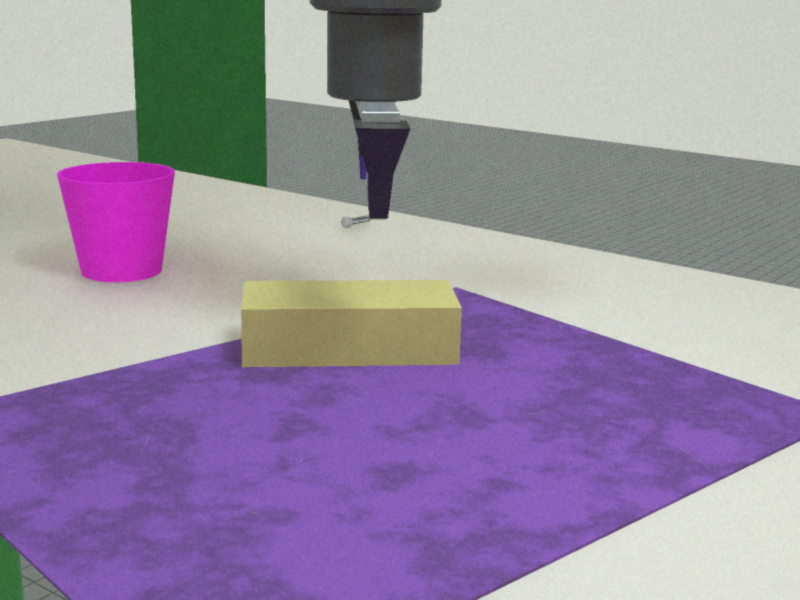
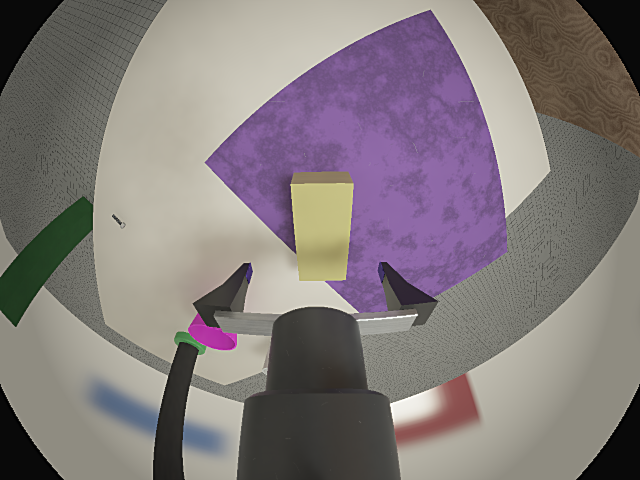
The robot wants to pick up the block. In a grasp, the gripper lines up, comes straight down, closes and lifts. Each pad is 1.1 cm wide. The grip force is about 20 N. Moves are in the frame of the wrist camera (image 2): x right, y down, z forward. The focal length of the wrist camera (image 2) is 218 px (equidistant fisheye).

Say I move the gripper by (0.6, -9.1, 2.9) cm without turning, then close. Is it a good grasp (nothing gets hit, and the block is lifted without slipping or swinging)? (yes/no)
no

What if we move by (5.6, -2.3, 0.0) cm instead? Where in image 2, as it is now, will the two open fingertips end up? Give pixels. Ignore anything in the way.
(318, 240) and (435, 239)

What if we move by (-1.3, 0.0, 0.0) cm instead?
(237, 266) and (363, 266)

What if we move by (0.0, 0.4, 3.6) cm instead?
(262, 266) and (369, 265)

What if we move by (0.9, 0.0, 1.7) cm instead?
(267, 265) and (383, 263)
